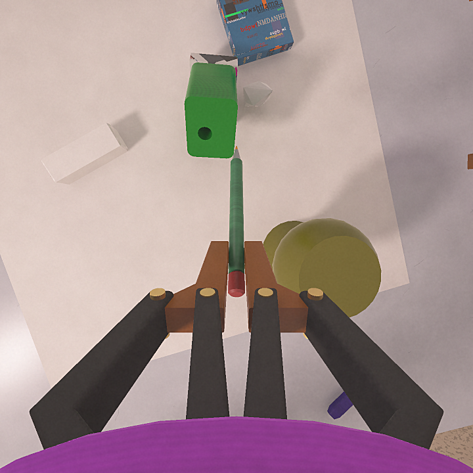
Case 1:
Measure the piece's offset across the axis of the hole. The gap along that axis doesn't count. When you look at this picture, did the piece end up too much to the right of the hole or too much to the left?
right

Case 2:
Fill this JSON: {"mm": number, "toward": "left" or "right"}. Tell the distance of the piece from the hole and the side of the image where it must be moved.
{"mm": 22.0, "toward": "left"}

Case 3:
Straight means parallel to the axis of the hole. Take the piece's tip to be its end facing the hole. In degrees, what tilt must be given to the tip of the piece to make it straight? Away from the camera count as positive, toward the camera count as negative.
+4°

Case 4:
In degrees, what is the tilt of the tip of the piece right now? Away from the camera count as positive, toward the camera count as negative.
-4°

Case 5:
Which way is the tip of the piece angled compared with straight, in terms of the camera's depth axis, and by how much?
Toward the camera, 4°

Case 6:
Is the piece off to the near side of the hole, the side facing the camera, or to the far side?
near

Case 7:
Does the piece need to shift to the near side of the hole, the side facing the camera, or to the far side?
far
